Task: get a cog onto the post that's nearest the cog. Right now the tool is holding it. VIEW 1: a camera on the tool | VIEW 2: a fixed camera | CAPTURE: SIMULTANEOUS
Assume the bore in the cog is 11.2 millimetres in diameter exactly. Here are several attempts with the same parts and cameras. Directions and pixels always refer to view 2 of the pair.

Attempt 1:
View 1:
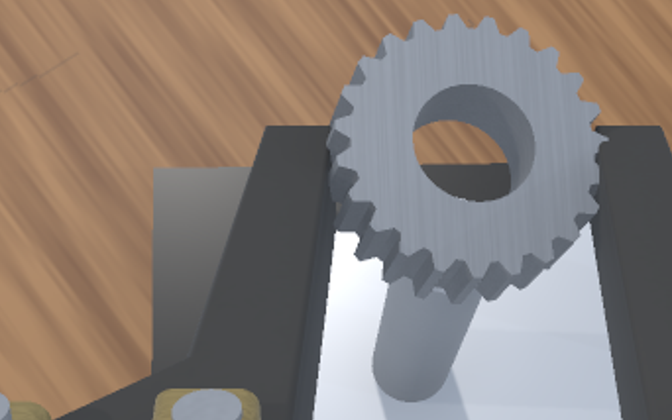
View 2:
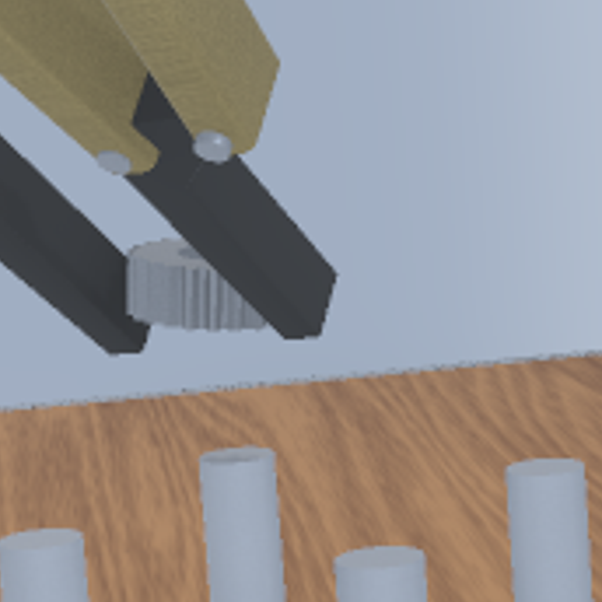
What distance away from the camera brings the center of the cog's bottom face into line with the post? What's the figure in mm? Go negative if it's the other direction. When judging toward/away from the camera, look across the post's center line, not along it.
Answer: -1.0
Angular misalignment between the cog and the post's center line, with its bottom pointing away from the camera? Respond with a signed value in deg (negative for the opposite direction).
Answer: 3.7
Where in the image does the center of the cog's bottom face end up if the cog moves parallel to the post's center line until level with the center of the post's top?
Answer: (226, 454)

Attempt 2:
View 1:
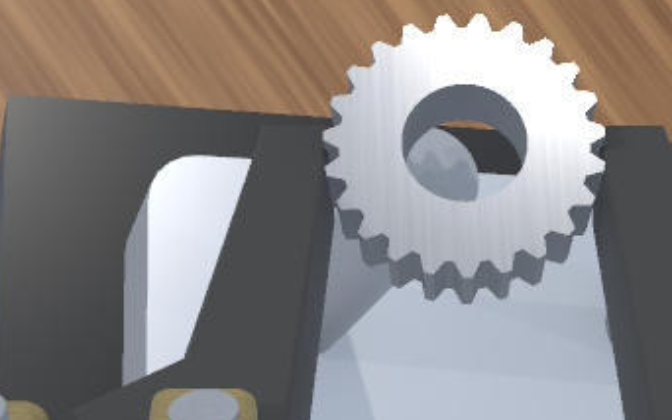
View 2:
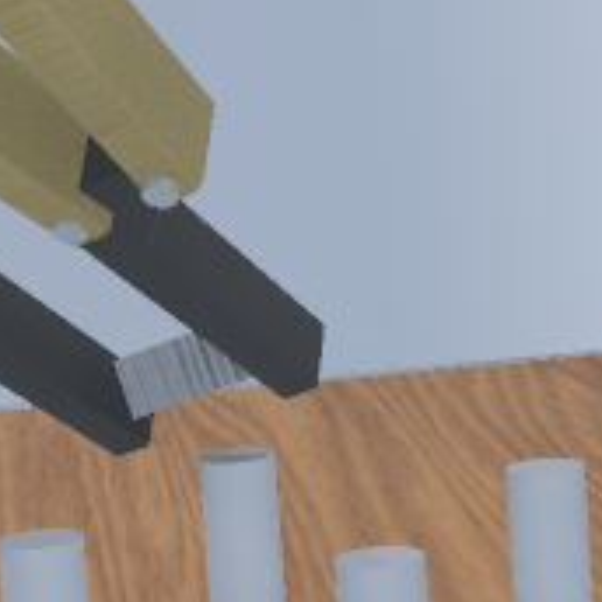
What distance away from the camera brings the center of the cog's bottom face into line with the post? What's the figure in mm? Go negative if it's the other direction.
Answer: 3.1
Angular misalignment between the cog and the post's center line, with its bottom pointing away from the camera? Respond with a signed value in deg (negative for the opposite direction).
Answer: -10.0
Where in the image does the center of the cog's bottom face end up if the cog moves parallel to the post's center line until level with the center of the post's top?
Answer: (223, 460)
